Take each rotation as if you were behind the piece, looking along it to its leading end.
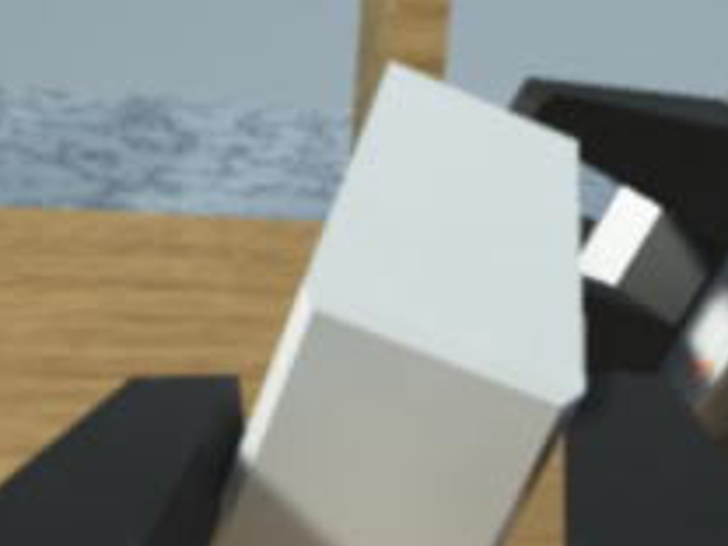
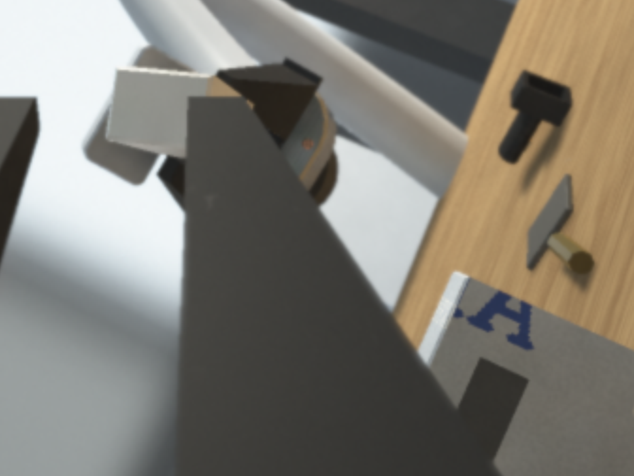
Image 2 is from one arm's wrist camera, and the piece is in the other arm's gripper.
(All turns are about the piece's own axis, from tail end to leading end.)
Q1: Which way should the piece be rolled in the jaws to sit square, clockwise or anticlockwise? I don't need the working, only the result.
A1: anticlockwise
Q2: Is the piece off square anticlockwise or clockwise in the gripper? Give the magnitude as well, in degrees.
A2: clockwise, 24°
